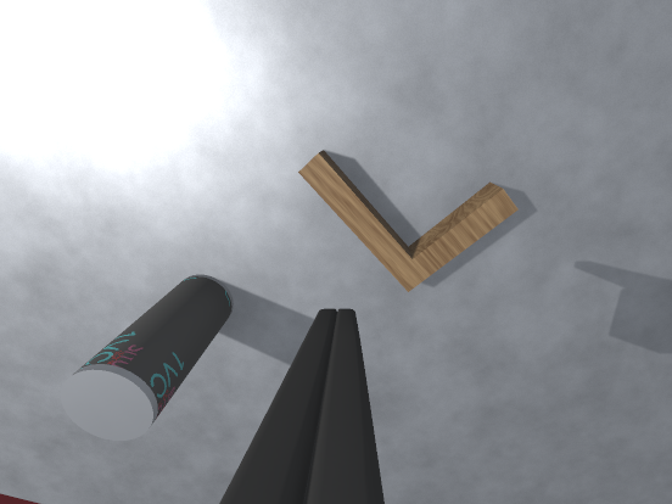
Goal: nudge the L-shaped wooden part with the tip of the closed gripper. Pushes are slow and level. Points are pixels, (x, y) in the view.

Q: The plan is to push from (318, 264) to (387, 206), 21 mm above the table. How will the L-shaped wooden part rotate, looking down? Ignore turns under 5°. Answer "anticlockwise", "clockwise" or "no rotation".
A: clockwise
